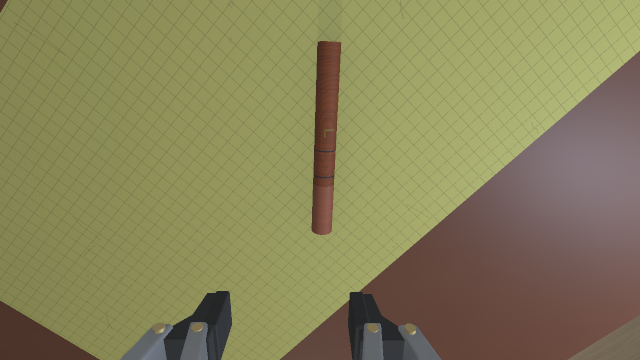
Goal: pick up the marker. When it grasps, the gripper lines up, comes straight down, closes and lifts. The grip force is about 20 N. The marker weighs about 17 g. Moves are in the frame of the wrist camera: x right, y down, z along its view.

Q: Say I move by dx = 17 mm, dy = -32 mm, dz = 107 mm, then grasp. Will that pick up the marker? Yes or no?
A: Yes

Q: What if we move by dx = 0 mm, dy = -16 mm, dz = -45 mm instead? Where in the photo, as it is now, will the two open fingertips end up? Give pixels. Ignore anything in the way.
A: (196, 310) and (359, 310)

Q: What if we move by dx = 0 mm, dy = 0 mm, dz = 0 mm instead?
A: (231, 307) and (349, 308)

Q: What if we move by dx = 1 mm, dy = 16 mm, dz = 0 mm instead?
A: (234, 341) and (351, 341)
